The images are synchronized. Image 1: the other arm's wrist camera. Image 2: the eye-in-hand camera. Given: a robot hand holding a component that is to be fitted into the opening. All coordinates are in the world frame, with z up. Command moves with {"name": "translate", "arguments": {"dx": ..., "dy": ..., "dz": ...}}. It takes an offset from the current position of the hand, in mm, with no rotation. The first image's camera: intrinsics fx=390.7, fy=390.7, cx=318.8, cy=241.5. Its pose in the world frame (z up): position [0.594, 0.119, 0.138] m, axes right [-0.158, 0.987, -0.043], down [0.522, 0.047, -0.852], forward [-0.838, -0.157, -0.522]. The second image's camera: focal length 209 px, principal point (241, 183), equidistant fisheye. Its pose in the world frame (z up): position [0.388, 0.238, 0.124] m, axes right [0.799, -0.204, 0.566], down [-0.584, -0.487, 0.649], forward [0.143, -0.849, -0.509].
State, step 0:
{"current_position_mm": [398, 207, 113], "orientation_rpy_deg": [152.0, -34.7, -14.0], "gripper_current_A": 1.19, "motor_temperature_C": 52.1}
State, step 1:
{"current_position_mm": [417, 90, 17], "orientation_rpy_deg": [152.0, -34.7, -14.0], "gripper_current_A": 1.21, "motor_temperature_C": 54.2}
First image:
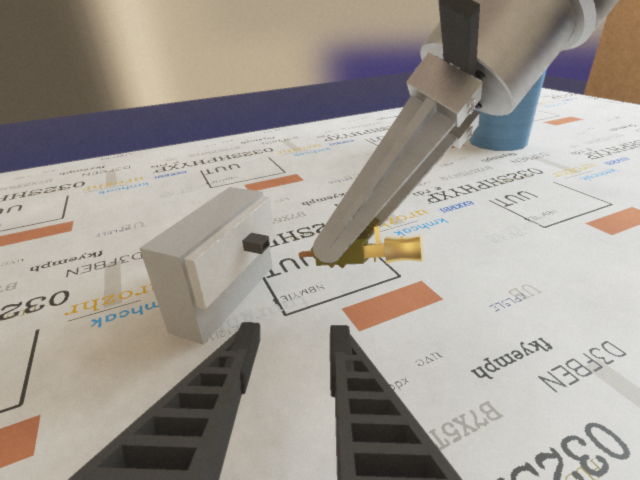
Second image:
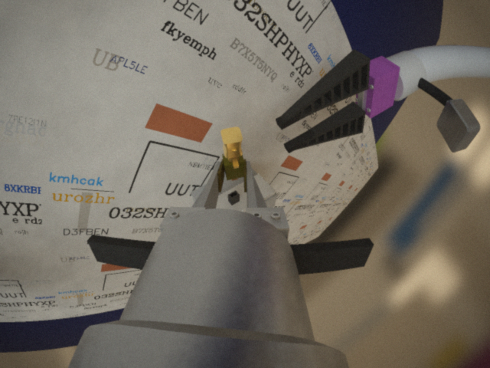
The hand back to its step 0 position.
{"name": "translate", "arguments": {"dx": -19, "dy": 117, "dz": 96}}
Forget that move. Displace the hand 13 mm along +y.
{"name": "translate", "arguments": {"dx": 0, "dy": 13, "dz": 0}}
